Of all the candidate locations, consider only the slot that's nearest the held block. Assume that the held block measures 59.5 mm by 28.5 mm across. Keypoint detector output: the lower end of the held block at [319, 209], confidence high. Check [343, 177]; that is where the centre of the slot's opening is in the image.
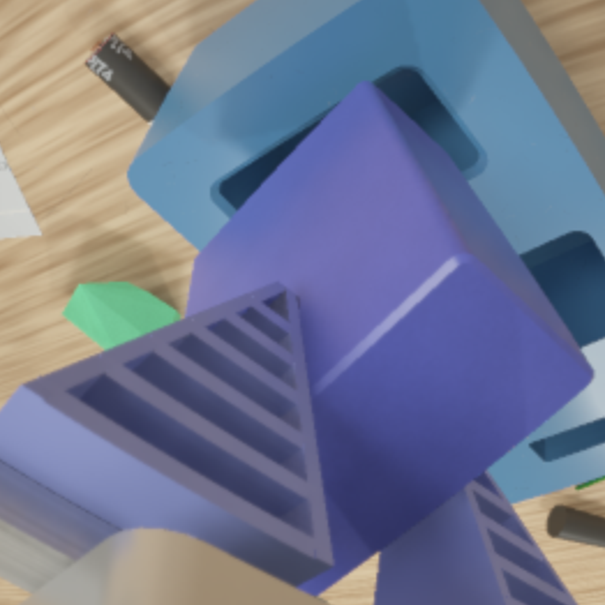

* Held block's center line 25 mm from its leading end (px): [328, 258]
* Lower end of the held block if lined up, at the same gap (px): [337, 218]
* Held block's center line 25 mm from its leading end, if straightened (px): [305, 285]
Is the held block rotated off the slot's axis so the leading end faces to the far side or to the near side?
Far side
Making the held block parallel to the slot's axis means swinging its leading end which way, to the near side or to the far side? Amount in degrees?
17 degrees to the near side
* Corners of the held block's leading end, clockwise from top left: [365, 80], [448, 158], [279, 323], [195, 261]
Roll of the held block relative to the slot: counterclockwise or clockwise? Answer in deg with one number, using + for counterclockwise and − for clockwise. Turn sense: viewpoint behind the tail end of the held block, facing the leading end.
9
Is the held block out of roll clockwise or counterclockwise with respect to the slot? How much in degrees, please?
9 degrees counterclockwise
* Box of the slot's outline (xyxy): [211, 67, 485, 267]
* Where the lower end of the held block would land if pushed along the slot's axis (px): [326, 169]
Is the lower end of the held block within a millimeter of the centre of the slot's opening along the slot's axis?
No
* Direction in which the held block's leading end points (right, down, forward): [-0.11, -0.50, 0.86]
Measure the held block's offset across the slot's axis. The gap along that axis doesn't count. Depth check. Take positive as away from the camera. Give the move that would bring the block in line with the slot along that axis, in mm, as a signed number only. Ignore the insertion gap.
+1.5
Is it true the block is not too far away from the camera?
Yes
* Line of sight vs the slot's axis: 36 degrees
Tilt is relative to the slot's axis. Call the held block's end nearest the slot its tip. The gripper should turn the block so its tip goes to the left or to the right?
So the tip goes to the right.
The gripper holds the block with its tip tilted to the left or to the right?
The tip is tilted to the left.
